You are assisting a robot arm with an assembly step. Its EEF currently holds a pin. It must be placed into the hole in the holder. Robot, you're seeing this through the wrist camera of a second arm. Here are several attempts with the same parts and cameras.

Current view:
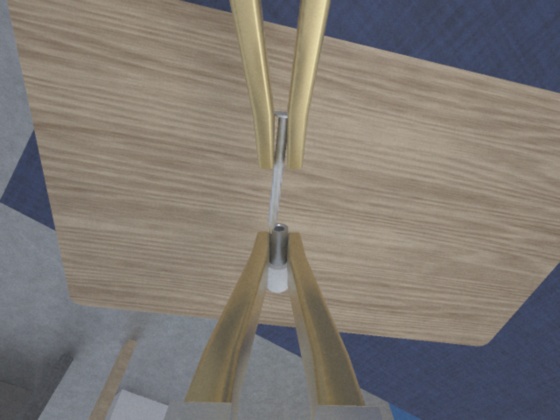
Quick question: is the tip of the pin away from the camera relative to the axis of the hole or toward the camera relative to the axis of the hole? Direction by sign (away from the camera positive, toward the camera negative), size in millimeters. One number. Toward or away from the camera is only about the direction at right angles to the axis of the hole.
-6.8

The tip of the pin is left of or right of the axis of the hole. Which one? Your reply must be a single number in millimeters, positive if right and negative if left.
-4.5

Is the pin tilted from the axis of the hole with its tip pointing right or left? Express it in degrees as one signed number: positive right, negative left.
-5

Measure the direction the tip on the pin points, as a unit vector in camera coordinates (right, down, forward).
[-0.11, 0.88, 0.45]

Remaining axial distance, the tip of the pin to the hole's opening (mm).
0.2 mm

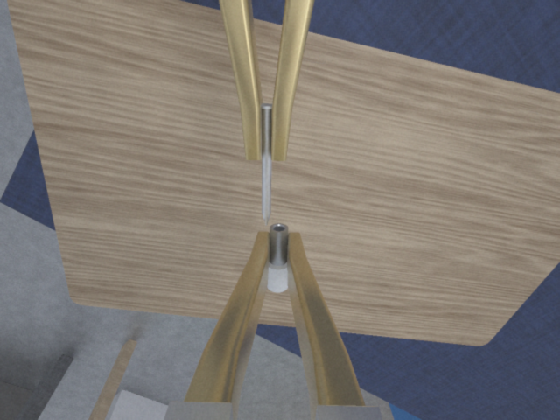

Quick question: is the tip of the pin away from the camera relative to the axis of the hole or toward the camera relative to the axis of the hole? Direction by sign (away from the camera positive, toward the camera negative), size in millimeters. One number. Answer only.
-2.2

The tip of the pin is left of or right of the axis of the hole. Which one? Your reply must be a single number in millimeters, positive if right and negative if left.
-7.4

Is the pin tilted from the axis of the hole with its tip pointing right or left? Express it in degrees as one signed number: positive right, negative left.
0

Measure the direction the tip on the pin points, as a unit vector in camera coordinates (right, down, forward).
[-0.02, 0.90, 0.44]

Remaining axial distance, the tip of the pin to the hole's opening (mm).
2.9 mm

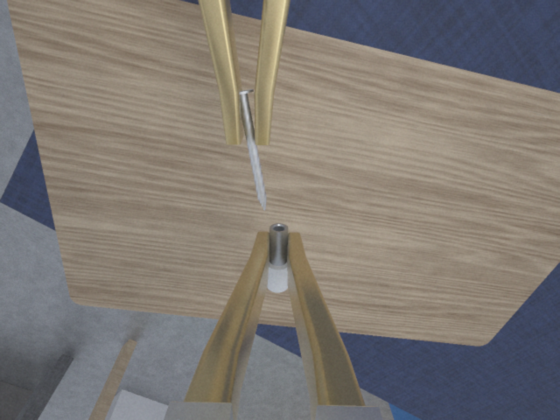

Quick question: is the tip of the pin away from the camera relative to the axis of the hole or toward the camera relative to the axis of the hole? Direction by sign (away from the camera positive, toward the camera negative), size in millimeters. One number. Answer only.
4.6

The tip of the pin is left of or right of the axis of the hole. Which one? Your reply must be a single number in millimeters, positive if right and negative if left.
-8.5

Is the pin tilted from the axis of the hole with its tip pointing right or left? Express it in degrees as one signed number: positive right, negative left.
10

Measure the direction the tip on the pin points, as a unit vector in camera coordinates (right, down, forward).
[0.15, 0.89, 0.43]

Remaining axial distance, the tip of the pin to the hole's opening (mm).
9.0 mm

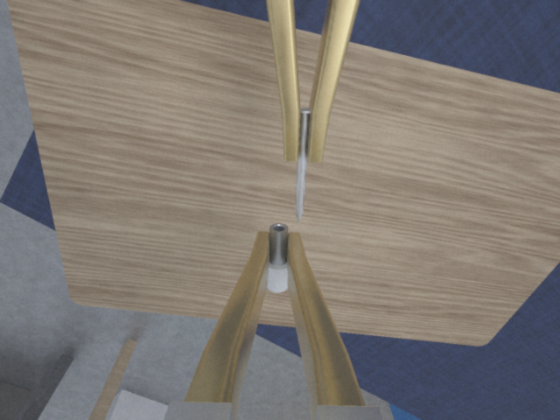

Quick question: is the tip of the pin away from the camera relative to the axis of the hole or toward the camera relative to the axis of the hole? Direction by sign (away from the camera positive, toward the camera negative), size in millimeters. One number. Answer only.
6.5

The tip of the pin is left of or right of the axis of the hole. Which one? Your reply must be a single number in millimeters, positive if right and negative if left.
11.4

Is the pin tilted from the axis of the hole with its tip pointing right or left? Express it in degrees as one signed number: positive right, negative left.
0

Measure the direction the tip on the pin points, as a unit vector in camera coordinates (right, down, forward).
[-0.02, 0.90, 0.44]

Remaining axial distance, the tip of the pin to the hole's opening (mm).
0.2 mm

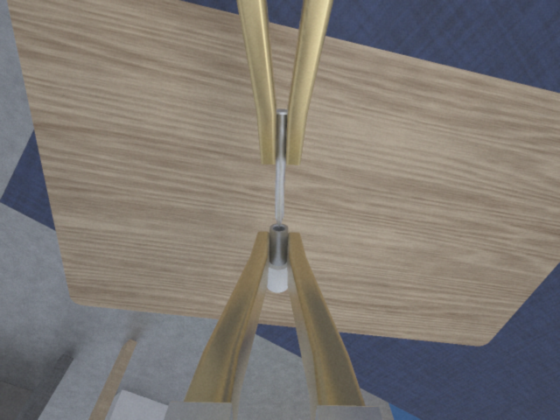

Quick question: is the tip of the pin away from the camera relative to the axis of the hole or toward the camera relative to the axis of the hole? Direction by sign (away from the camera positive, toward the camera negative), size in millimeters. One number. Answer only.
0.0

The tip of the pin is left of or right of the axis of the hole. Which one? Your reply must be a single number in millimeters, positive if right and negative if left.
0.0

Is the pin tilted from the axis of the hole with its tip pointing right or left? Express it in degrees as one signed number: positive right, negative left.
0

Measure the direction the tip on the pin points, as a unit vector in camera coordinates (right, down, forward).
[-0.02, 0.90, 0.44]

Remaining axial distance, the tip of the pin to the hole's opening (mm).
0.1 mm

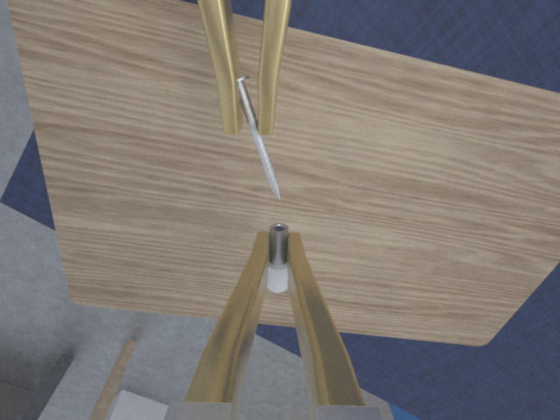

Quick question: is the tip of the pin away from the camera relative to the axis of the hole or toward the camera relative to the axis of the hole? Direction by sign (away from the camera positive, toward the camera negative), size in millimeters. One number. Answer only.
1.7

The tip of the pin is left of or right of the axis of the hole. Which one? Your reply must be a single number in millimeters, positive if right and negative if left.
0.0

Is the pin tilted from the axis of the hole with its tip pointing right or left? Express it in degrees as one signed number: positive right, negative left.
19

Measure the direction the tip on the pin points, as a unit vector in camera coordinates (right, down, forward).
[0.31, 0.87, 0.39]

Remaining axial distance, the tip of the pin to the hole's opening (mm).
16.9 mm

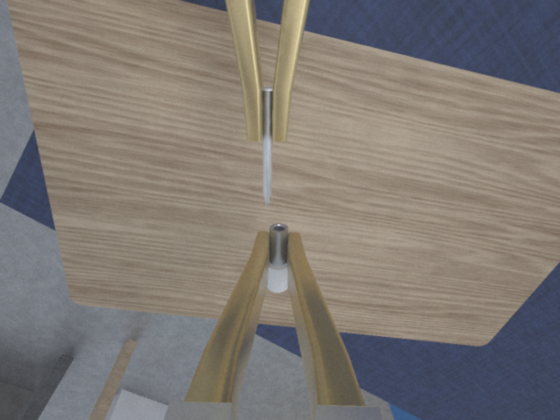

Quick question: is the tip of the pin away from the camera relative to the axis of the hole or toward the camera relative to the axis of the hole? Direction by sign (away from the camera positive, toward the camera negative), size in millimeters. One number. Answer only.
8.0

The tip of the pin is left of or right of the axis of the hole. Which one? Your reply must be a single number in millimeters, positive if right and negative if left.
-7.1

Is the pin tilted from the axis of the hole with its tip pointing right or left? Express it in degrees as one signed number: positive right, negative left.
0

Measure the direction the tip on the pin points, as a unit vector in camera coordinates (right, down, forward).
[-0.02, 0.90, 0.44]

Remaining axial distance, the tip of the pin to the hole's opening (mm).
9.7 mm

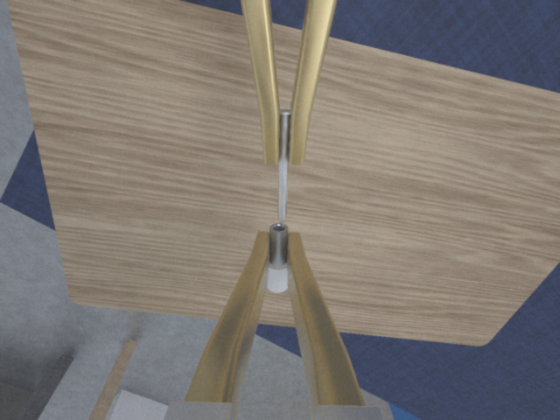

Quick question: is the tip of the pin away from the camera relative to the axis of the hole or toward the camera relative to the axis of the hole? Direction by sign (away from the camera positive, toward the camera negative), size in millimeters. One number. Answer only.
0.0

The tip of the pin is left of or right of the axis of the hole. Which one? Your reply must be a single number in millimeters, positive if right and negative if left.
1.6

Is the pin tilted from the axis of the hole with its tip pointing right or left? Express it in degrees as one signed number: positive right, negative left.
0

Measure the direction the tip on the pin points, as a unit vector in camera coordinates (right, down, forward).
[-0.02, 0.90, 0.44]

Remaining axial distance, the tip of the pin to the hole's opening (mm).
0.2 mm
